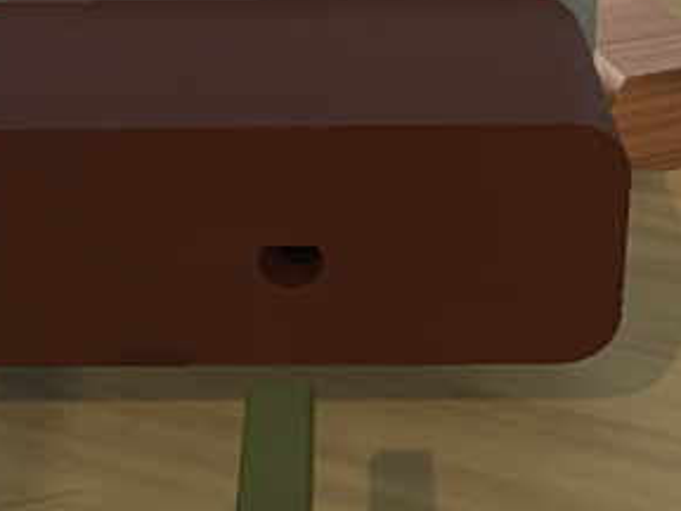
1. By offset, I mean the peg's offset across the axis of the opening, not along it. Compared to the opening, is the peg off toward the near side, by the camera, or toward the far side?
Toward the far side, 2 mm.
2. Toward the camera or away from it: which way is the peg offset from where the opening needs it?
Away
